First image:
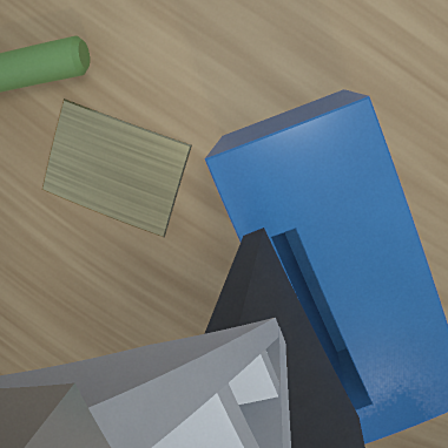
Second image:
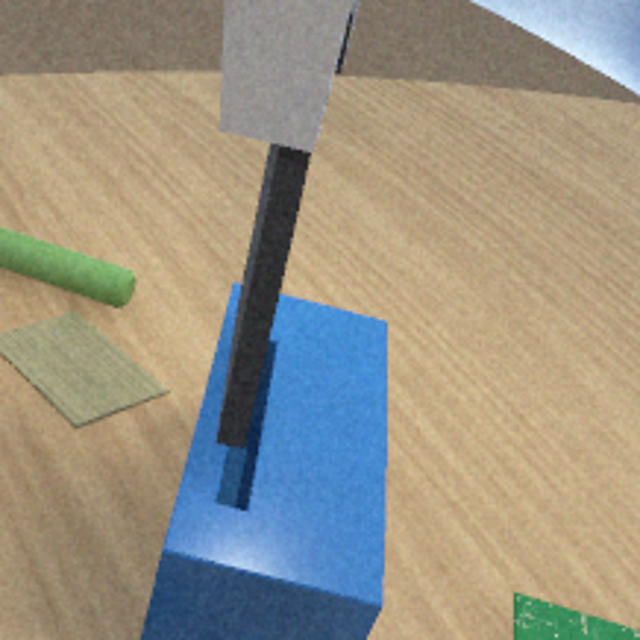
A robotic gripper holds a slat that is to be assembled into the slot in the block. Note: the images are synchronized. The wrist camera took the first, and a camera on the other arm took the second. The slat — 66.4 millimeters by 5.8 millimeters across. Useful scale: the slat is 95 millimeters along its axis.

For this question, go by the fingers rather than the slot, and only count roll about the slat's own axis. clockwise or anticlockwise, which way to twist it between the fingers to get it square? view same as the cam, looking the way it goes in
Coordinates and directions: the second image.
clockwise

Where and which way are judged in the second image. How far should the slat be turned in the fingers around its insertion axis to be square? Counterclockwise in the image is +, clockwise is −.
-6°

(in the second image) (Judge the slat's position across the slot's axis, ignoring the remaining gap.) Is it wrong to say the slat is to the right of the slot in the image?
Yes

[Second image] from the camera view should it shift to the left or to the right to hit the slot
to the right

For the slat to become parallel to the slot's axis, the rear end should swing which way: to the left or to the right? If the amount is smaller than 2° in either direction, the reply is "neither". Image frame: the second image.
neither

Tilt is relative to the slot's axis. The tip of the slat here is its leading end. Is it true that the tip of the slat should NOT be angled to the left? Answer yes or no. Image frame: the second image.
no

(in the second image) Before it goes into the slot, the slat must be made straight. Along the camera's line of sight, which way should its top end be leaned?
Toward the camera

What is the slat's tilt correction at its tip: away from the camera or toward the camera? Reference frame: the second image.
The tip needs 4° away from the camera.

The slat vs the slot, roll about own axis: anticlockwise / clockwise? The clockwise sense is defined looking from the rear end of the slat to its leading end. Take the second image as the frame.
anticlockwise

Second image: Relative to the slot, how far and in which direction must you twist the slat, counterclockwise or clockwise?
Twist it 2° clockwise.

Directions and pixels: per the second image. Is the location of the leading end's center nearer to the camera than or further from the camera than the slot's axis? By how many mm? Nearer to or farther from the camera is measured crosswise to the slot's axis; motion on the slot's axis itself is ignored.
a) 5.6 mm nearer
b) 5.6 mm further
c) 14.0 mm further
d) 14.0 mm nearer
b

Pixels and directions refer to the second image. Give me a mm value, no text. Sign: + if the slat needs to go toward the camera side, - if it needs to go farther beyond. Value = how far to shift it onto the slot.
5.6
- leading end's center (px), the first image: (305, 335)
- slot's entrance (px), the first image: (326, 331)
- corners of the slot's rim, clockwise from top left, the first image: (271, 237), (295, 228), (372, 404), (351, 412)
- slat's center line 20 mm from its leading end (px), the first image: (306, 374)
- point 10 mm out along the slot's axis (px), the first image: (330, 349)
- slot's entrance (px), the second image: (250, 412)
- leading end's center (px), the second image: (240, 367)
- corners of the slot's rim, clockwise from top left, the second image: (251, 335), (277, 341), (247, 510), (215, 502)
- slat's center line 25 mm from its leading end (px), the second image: (260, 274)
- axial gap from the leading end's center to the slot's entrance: 7.9 mm
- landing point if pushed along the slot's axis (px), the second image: (233, 393)
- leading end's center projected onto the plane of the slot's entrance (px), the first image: (303, 322)
